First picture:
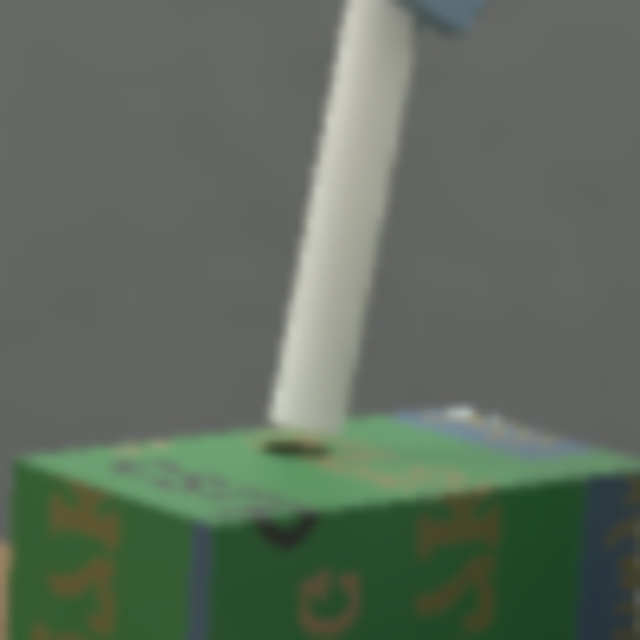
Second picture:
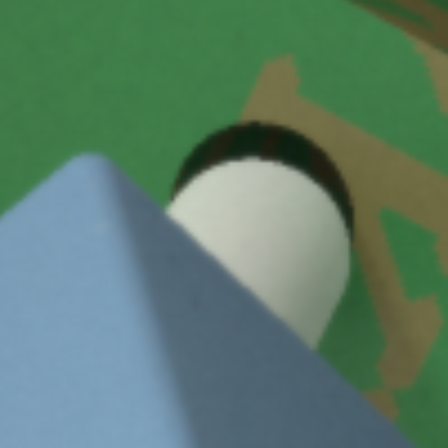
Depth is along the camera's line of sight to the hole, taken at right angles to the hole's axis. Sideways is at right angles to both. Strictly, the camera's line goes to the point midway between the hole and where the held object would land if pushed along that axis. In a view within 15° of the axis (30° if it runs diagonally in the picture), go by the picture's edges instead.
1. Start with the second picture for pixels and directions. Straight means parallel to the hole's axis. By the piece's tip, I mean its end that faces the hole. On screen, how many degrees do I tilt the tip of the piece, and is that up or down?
8.3°, down

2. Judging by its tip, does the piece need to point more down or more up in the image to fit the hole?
down

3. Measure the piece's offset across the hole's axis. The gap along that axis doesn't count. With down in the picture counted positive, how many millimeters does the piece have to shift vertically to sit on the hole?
-1.3 mm

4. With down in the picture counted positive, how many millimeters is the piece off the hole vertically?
1.3 mm

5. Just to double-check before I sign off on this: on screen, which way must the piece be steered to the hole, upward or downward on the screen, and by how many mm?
Upward, 1.3 mm

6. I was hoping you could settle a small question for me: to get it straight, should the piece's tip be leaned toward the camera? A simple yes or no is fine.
Yes

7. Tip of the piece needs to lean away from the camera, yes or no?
No
